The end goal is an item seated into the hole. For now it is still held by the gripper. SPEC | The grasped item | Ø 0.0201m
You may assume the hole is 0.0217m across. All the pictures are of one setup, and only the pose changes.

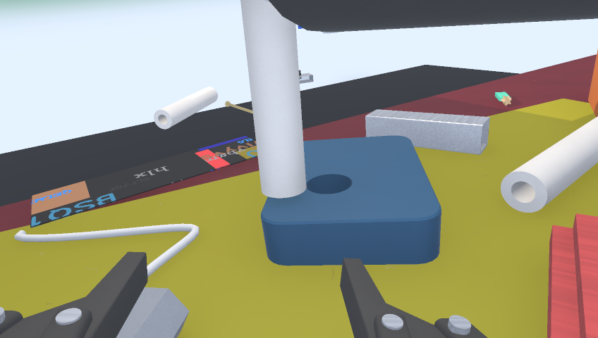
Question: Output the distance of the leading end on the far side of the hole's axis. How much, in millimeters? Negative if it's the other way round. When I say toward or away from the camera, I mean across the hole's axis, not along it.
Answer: -7.9
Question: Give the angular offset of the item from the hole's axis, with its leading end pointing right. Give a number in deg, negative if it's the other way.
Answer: -2
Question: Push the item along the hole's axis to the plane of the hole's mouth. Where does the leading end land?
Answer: (284, 195)
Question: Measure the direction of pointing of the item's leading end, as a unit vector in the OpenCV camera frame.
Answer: [0.07, 0.93, 0.35]
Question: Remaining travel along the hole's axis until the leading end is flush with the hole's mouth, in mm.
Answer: 3.6 mm

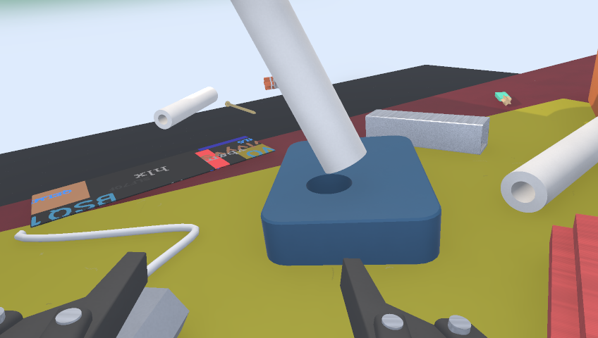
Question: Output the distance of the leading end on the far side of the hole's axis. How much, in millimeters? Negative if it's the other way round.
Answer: -7.6
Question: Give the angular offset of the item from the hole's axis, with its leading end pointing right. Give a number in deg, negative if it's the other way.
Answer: 23
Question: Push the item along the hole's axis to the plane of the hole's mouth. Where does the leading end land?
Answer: (347, 189)
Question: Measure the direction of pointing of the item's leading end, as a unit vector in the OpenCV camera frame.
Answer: [0.48, 0.85, 0.21]
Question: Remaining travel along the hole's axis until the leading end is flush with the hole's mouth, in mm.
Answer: 13.7 mm

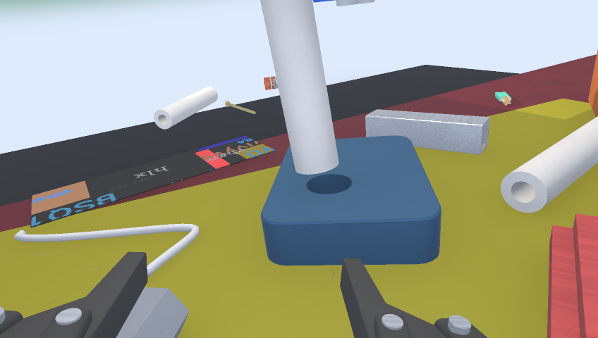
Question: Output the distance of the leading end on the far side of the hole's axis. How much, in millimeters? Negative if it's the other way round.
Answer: -1.9
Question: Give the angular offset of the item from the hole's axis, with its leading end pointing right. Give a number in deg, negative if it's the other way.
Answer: 5
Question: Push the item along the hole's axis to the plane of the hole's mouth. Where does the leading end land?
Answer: (319, 186)
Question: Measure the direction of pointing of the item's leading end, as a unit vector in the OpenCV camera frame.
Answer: [0.19, 0.92, 0.33]
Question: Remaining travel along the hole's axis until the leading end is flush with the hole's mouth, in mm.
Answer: 10.3 mm

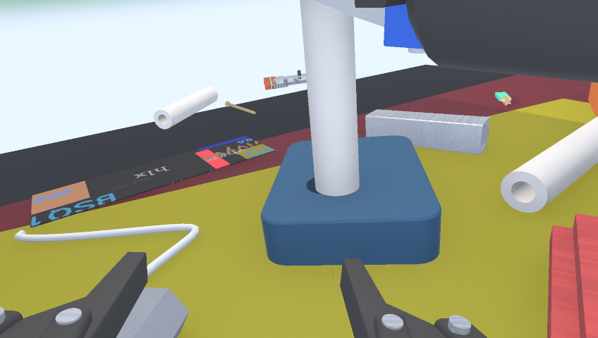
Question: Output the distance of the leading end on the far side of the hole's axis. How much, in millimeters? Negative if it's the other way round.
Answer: -4.2
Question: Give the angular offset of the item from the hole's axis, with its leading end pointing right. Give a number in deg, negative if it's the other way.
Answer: -1
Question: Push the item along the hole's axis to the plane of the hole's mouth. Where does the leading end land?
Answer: (337, 186)
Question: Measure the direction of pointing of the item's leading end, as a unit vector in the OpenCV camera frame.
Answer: [0.09, 0.92, 0.38]
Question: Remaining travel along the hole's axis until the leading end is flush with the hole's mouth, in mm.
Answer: 0.3 mm

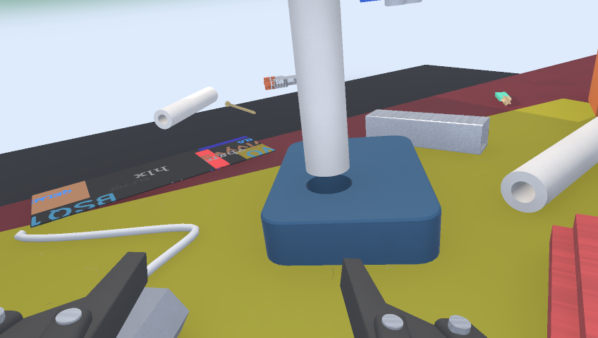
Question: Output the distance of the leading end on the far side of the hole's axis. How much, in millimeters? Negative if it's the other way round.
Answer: 0.0
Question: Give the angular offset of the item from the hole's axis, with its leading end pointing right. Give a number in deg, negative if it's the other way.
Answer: 0
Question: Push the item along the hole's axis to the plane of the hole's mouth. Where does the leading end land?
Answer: (329, 183)
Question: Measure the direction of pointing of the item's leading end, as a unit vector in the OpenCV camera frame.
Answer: [0.11, 0.92, 0.39]
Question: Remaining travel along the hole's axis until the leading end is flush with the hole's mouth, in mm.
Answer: 8.1 mm

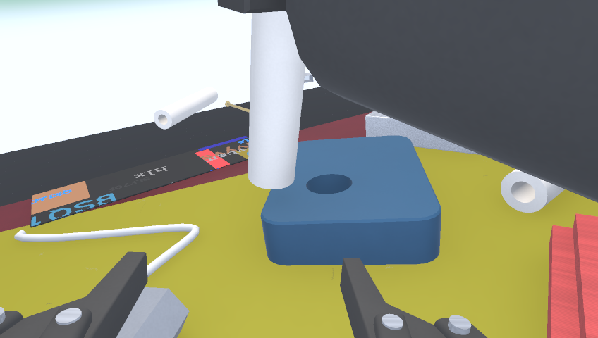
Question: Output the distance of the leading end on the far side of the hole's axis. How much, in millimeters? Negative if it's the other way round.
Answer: -10.4
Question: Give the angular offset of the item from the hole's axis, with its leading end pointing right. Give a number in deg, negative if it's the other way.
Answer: -11
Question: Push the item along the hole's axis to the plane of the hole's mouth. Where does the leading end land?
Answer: (274, 199)
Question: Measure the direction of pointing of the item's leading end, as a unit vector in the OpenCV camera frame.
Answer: [-0.09, 0.85, 0.52]
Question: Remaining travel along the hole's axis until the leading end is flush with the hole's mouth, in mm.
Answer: 11.5 mm

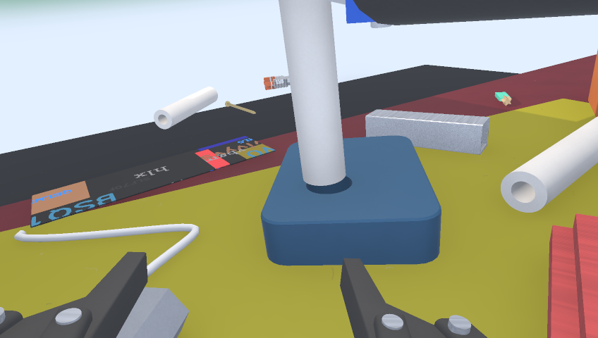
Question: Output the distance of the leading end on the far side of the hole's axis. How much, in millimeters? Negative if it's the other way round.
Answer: 1.6
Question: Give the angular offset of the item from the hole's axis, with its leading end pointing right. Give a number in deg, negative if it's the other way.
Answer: 1
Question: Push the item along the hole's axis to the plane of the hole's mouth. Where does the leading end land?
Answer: (324, 182)
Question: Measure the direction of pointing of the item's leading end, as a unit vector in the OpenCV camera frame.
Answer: [0.13, 0.90, 0.41]
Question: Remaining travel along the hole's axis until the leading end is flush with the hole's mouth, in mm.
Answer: 3.5 mm

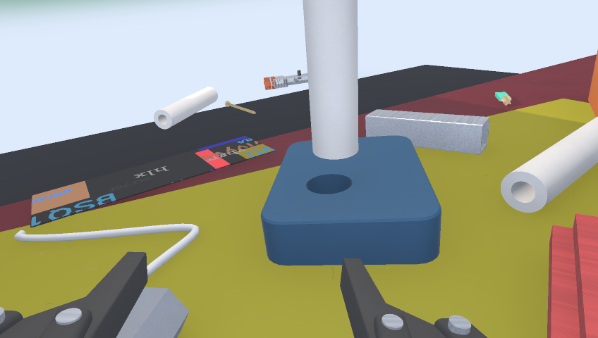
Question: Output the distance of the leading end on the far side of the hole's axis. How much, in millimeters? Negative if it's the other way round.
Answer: -3.4
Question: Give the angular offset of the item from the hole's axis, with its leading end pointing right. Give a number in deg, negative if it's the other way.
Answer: -2
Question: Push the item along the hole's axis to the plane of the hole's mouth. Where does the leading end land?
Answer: (338, 186)
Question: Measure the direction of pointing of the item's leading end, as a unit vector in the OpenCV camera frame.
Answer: [0.08, 0.89, 0.46]
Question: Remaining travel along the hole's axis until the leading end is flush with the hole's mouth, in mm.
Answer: 18.0 mm
